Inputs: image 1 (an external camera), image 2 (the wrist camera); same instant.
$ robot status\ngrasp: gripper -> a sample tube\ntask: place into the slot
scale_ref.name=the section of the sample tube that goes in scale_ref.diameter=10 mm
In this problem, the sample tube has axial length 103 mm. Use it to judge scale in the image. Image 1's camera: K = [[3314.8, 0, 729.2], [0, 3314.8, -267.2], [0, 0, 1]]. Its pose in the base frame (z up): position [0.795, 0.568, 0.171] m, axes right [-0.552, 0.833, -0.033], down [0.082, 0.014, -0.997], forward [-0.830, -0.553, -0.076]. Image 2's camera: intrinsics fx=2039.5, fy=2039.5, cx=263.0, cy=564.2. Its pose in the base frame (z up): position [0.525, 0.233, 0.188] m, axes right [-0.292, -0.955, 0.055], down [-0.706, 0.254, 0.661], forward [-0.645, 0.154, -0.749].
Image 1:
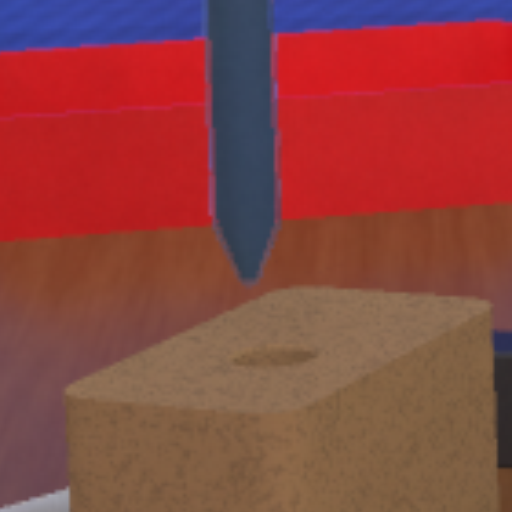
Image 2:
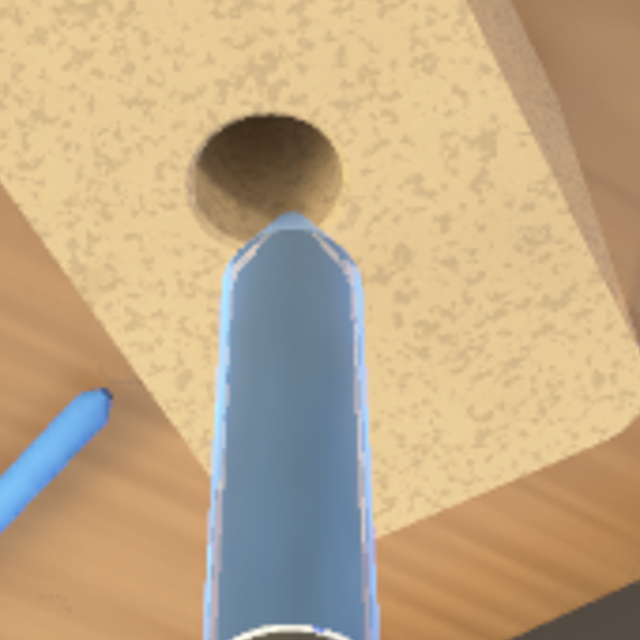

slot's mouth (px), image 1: (274, 355)
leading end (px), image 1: (249, 283)
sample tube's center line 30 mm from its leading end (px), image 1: (241, 80)
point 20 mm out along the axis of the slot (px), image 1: (268, 218)
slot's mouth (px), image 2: (268, 185)
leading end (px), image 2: (292, 226)
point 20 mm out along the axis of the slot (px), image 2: (283, 329)
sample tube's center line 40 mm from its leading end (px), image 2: (291, 568)
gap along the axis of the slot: 10.8 mm
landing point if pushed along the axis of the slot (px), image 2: (283, 152)
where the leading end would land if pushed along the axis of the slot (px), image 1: (252, 357)

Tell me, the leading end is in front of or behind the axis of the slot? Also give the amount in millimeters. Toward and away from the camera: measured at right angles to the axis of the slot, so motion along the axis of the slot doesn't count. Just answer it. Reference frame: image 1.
in front, 0.5 mm

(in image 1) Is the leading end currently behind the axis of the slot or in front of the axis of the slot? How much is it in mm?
in front, 0.5 mm

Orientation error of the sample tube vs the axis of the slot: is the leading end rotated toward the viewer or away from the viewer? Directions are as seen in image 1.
away

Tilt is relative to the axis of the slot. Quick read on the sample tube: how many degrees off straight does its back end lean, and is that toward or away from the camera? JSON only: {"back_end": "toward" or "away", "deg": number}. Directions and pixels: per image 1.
{"back_end": "toward", "deg": 4}

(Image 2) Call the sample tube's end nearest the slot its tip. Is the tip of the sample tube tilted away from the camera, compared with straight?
Yes

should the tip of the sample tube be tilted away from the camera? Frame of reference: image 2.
no
